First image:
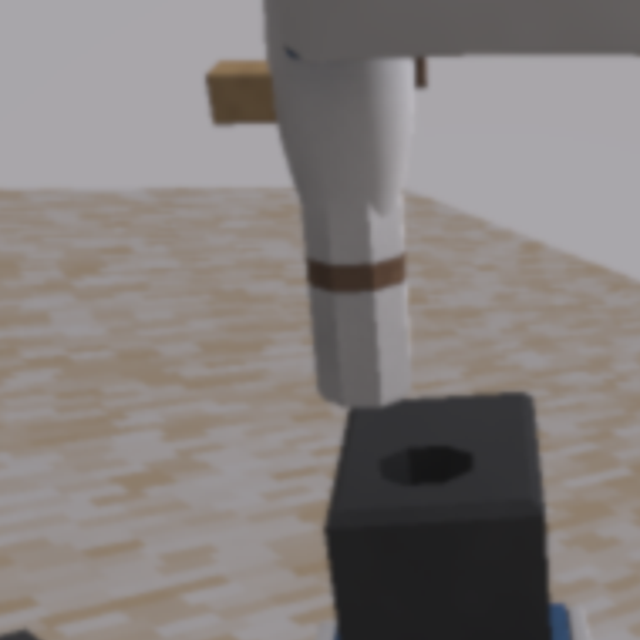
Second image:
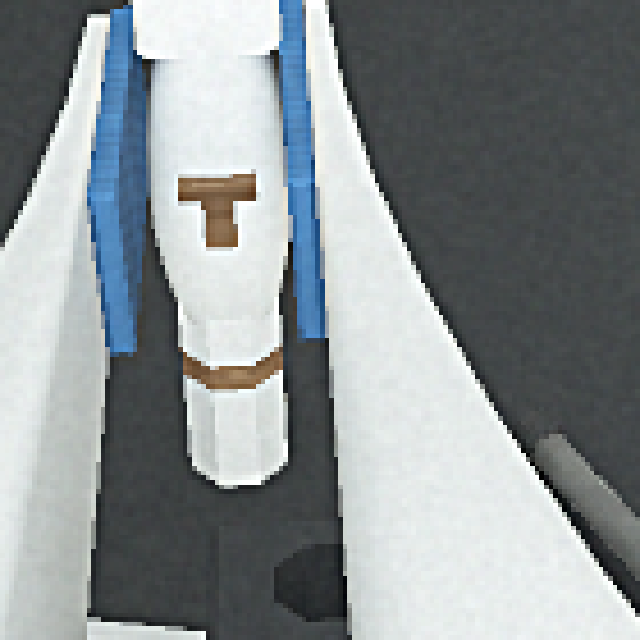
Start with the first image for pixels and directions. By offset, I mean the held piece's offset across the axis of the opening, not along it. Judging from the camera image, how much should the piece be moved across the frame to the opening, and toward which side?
5.4 mm toward the right
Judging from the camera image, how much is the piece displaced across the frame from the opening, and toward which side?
5.4 mm toward the left
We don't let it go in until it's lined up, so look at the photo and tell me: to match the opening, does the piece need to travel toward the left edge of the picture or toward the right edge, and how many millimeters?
Toward the right edge, 5.4 mm
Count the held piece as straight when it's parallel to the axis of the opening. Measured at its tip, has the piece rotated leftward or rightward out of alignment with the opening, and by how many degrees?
Leftward, 2°
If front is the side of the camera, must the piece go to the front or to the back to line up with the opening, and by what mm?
To the back, 7.3 mm.
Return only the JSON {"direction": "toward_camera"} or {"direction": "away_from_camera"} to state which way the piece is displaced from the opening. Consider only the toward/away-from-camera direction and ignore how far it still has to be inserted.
{"direction": "toward_camera"}
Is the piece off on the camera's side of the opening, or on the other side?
the camera's side
